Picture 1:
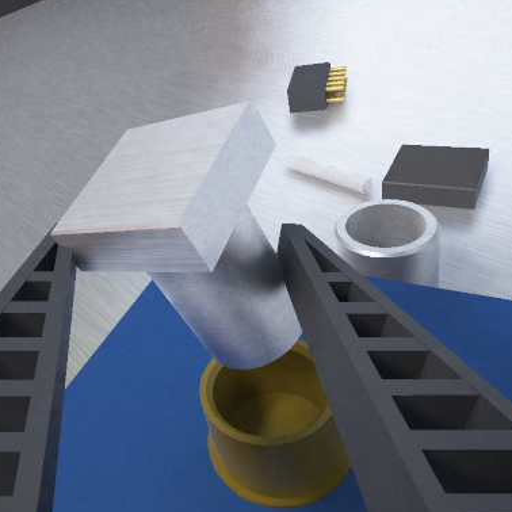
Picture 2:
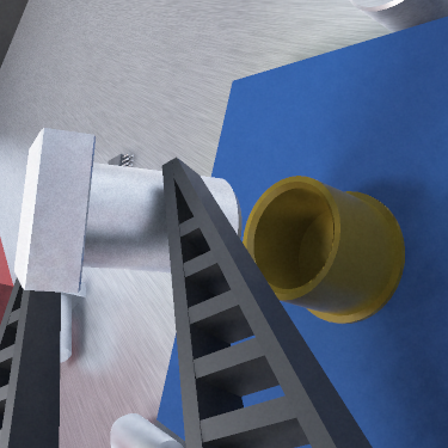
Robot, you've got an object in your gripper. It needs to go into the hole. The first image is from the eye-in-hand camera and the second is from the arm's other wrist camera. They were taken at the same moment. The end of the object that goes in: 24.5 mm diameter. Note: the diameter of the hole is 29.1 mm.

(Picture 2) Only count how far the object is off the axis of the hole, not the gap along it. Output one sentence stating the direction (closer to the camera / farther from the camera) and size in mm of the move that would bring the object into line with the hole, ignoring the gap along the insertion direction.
Move it 3.8 mm farther from the camera.
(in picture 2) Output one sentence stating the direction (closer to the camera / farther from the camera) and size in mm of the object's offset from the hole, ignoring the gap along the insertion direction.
The object is 3.8 mm closer to the camera.
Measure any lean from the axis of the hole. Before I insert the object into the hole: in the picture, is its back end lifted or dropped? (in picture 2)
Dropped
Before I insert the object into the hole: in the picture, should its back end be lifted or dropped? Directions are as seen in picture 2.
Lifted
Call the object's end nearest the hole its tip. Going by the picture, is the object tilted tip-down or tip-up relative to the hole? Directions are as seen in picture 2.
tip-up
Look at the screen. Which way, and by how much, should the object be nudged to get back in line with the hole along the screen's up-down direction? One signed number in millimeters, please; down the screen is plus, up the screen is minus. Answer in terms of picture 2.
-3.4 mm
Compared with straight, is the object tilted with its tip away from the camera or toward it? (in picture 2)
It's tilted with its tip toward the camera.
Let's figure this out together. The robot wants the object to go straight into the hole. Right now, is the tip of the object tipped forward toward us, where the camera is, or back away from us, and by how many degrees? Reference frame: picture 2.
Forward toward us, 11 degrees.
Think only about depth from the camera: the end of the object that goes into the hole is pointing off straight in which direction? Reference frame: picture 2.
Toward the camera
